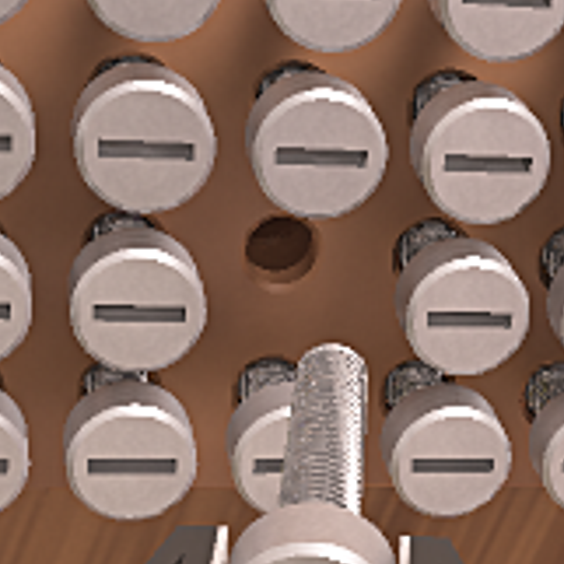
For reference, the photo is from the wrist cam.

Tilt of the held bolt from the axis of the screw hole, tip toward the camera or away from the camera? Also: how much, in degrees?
Away, 4°
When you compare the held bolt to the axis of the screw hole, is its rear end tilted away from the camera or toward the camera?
Toward
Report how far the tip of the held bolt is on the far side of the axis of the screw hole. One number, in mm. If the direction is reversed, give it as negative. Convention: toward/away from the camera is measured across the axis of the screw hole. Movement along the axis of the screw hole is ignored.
0.1
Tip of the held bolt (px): (332,375)
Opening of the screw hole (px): (282,253)
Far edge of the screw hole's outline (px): (295,284)
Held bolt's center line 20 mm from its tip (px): (324,457)
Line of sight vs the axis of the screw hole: 22°
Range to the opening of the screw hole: 25.4 cm
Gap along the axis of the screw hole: 38.0 mm
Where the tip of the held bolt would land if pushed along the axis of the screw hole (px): (282,253)
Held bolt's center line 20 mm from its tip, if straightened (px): (364,455)
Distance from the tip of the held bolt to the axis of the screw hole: 0.1 mm
